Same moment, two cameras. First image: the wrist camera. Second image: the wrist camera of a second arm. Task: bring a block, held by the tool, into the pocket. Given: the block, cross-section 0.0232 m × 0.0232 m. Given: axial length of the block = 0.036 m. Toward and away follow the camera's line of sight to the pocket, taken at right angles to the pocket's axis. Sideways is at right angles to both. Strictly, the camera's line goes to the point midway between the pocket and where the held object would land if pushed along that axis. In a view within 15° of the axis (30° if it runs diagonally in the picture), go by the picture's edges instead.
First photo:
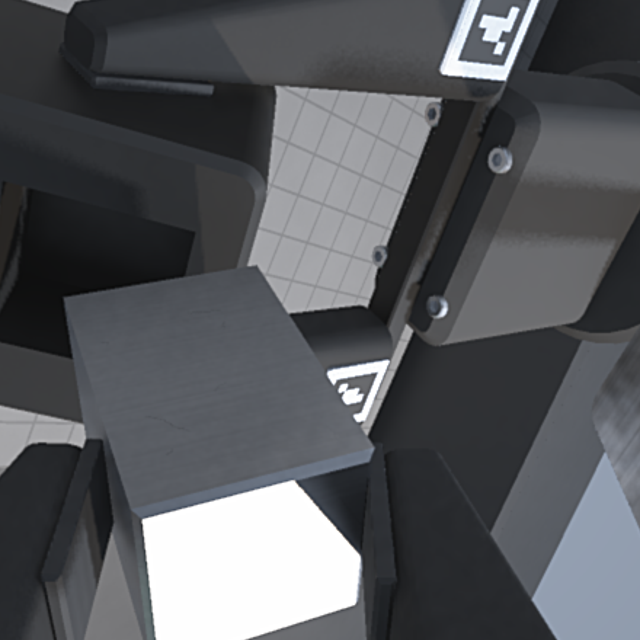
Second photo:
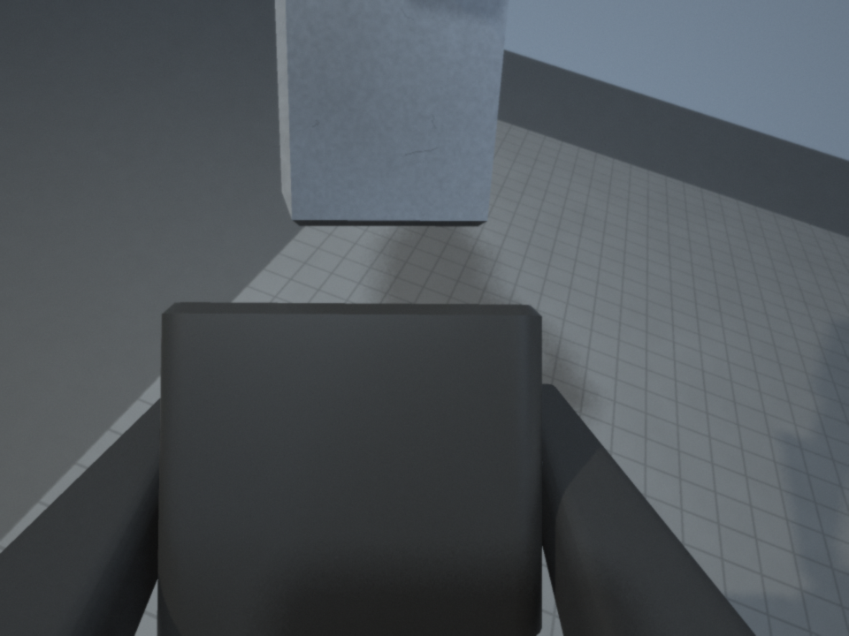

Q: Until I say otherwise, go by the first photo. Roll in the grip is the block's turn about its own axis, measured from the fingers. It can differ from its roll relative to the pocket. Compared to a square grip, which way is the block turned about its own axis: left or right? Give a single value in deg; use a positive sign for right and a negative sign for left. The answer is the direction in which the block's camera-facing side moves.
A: 1

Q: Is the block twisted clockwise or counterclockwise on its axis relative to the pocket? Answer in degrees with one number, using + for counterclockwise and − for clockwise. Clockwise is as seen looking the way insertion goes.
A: 15

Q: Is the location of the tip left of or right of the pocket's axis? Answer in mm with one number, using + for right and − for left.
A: 13

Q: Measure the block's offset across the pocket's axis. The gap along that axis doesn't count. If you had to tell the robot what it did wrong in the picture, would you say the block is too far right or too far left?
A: I'd say it's too far right.

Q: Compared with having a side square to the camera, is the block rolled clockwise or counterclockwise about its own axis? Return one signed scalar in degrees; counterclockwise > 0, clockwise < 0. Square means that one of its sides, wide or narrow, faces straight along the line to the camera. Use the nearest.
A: -15
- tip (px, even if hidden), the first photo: (168, 354)
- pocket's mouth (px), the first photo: (86, 287)
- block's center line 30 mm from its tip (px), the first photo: (241, 521)
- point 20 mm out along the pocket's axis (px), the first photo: (51, 370)
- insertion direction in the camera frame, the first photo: [-0.02, -0.56, 0.83]
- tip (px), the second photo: (374, 211)
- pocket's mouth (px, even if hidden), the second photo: (370, 310)
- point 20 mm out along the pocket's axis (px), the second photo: (371, 184)
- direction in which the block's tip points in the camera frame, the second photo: [-0.06, 0.94, 0.35]
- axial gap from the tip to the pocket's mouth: 13 mm
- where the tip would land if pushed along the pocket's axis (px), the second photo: (374, 306)
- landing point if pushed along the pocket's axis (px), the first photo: (180, 302)

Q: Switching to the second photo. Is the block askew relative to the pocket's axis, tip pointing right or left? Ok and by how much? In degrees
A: left, 1°
